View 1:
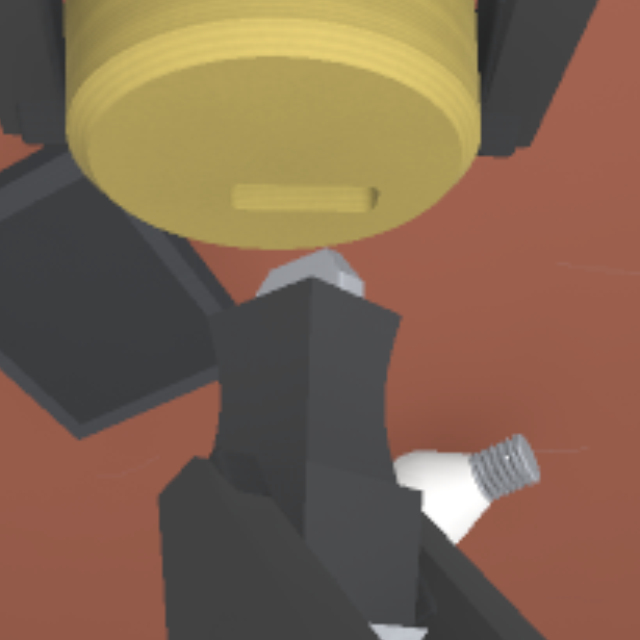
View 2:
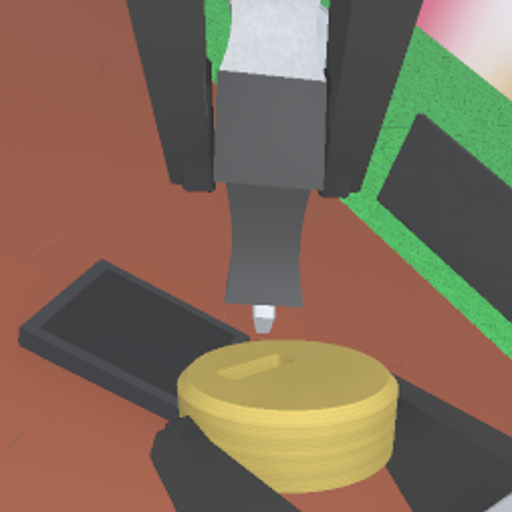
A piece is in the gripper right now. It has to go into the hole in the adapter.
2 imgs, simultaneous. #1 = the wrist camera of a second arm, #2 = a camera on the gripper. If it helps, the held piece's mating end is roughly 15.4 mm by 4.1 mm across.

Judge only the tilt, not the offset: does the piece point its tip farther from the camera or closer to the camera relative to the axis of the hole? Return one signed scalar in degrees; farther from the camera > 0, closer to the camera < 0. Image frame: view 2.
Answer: -2
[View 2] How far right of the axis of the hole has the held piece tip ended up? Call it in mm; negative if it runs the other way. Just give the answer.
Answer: 1.4
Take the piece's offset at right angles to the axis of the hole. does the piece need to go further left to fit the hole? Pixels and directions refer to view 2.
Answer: yes
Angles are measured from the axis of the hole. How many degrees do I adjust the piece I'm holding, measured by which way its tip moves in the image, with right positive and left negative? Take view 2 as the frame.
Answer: 3°
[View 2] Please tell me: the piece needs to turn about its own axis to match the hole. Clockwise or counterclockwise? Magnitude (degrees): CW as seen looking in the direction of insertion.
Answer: 49 degrees clockwise
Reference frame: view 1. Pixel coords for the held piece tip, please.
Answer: [305, 263]
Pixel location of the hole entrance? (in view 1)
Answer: [304, 198]
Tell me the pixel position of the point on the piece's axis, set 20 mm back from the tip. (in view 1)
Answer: [301, 431]
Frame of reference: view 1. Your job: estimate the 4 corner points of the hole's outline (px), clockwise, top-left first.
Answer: [229, 184], [381, 187], [374, 212], [229, 209]
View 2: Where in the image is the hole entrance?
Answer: [255, 366]
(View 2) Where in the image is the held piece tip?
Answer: [261, 327]
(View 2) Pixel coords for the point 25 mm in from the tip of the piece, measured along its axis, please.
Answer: [266, 192]
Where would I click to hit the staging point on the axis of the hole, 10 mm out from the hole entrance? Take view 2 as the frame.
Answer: [254, 319]
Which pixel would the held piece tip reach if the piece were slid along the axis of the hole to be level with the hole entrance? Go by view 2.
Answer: [262, 368]
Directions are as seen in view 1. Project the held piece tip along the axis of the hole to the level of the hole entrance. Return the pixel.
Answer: [302, 191]
